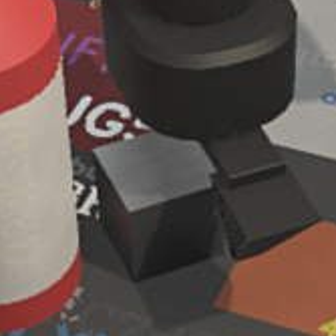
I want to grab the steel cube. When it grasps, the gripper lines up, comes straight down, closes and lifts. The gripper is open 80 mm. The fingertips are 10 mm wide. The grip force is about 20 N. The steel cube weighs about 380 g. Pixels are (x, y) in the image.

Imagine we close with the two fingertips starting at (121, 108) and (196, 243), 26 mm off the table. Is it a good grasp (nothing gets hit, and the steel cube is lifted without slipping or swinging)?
Yes.
